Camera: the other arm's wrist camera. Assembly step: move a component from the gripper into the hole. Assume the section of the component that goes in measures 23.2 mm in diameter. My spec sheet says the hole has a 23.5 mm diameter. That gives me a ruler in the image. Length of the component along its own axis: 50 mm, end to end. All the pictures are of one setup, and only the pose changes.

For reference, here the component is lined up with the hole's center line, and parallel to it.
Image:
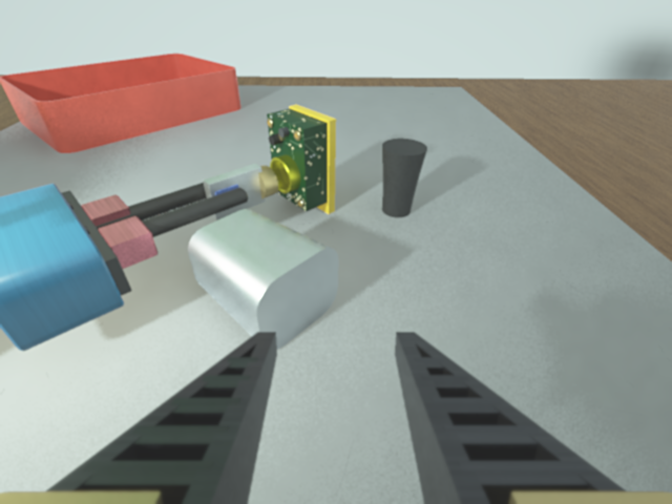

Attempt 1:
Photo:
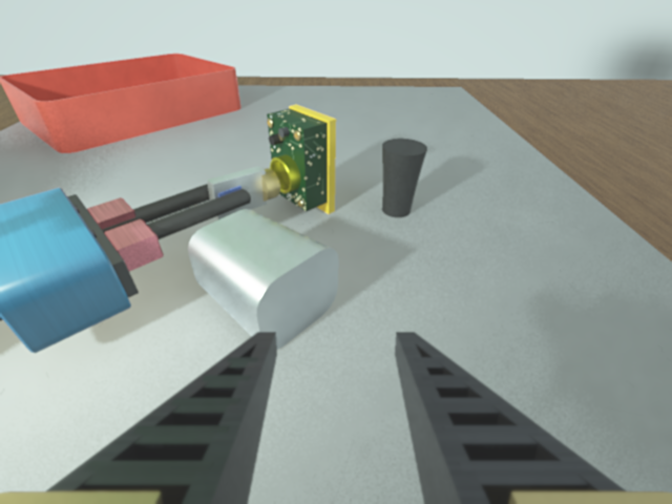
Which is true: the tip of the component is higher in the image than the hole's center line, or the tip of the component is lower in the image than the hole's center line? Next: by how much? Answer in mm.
lower, 2.7 mm
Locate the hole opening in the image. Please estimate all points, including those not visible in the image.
[279, 176]
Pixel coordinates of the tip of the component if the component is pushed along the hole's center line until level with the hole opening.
[279, 180]

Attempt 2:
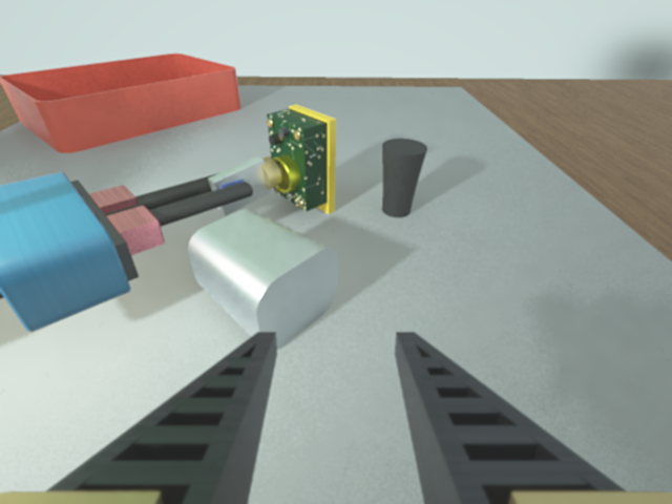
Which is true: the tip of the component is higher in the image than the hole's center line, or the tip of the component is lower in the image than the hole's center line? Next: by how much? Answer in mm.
higher, 5.8 mm
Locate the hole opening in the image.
[279, 176]
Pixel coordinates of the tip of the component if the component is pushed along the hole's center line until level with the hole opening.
[276, 169]

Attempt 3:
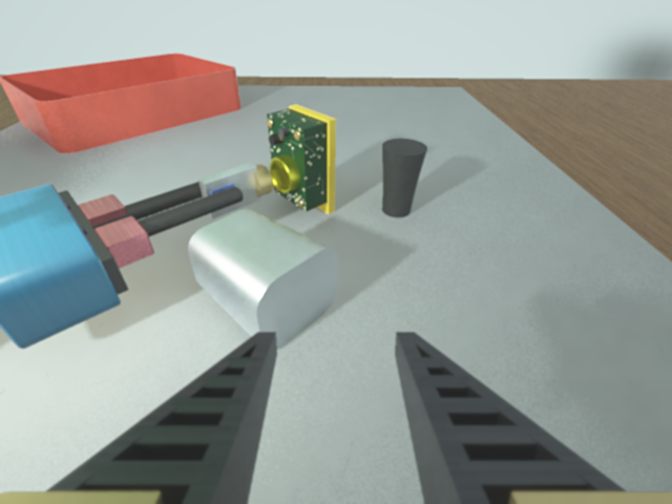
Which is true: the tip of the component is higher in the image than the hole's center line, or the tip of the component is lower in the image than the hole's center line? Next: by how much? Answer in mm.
higher, 2.1 mm
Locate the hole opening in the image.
[279, 176]
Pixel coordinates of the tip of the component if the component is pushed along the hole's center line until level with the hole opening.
[275, 174]

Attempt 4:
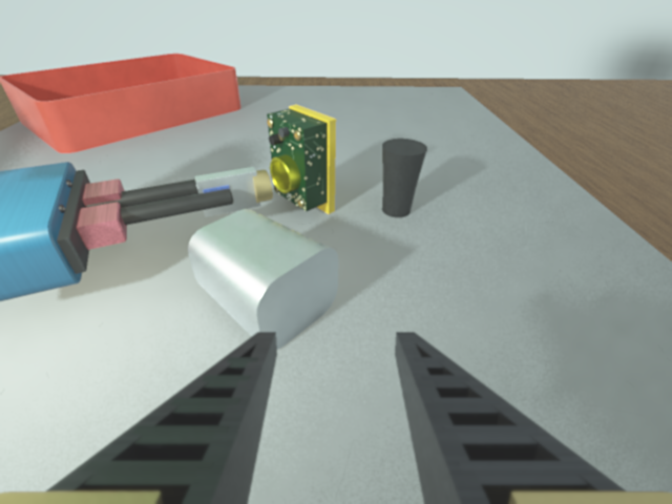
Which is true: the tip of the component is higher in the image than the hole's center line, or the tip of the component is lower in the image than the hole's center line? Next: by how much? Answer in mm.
lower, 3.1 mm
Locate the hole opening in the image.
[279, 176]
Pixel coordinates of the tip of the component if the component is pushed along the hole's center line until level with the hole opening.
[284, 179]

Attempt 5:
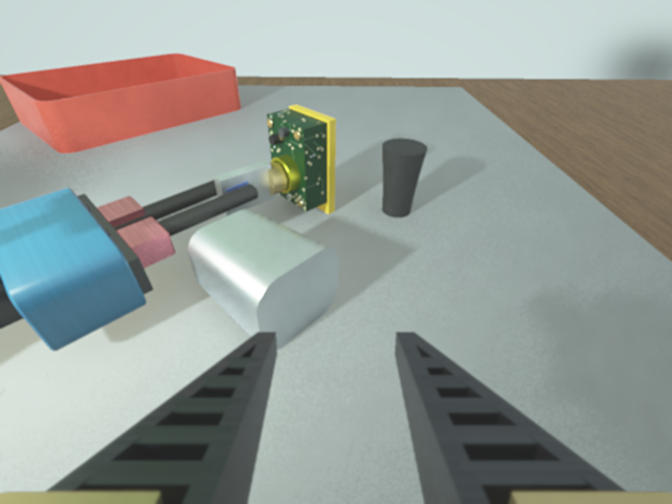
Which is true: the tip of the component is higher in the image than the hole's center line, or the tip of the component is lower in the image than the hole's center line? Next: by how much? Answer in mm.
0.0 mm
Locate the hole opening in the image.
[279, 176]
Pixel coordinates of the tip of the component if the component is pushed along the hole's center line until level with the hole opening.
[279, 176]

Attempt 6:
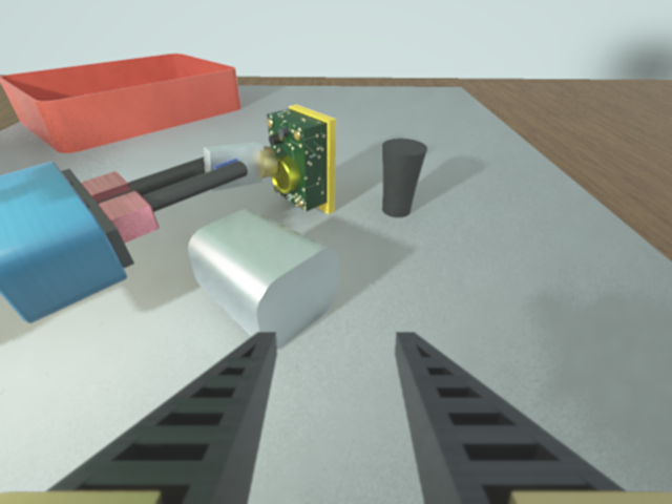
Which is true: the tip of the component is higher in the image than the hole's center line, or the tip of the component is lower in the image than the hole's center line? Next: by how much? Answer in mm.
higher, 12.9 mm
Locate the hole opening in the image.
[279, 176]
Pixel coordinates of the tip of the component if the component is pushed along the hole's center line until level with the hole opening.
[273, 159]

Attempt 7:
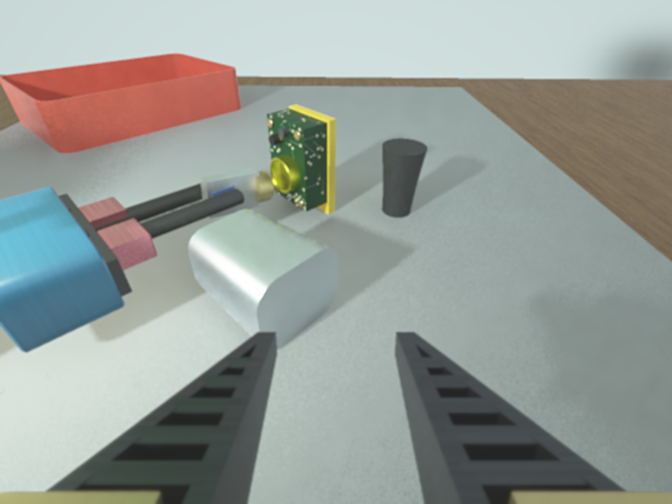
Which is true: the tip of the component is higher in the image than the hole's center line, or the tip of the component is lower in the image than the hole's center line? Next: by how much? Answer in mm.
lower, 3.1 mm
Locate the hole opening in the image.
[279, 176]
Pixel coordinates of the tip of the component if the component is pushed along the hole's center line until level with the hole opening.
[277, 181]
